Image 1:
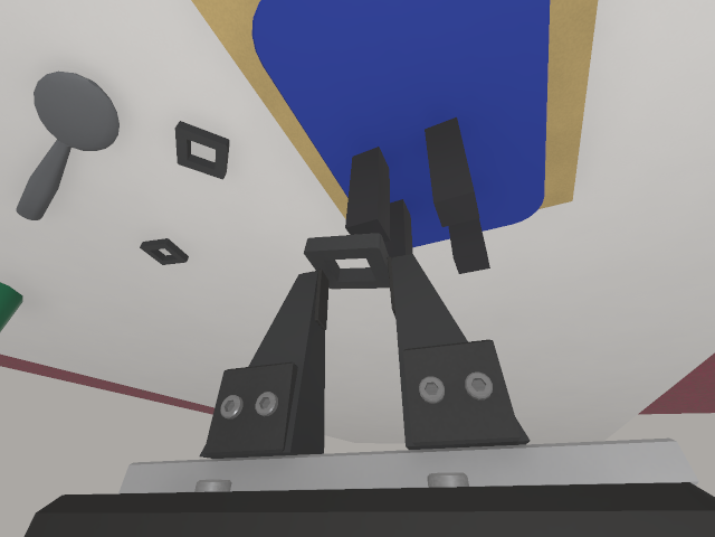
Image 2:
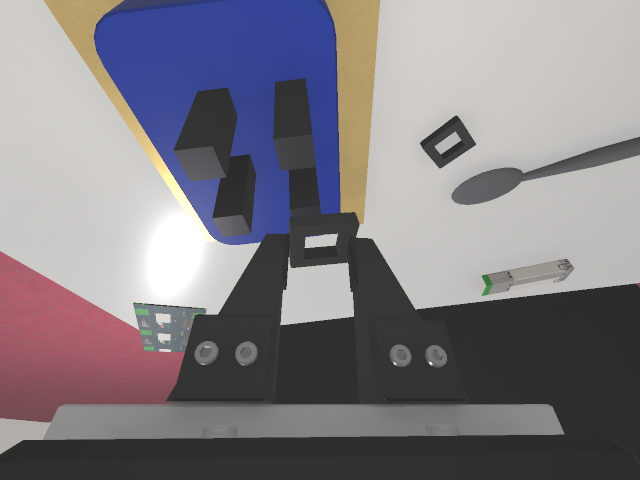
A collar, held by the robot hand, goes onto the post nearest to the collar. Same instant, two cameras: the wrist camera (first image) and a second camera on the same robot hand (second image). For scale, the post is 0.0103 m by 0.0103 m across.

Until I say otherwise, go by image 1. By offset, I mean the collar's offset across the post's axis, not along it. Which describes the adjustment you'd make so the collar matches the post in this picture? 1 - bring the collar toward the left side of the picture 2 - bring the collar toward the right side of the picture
2
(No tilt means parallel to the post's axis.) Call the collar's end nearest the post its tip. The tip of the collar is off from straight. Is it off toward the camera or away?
toward
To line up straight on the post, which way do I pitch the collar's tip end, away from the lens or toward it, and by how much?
Away from the lens, 3°
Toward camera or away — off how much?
1.1 mm away from the camera.
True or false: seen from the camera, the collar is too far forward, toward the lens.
False
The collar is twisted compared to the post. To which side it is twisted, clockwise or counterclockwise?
Clockwise
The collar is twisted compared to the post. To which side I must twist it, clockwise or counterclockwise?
Counterclockwise
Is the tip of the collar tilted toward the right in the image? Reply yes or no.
yes
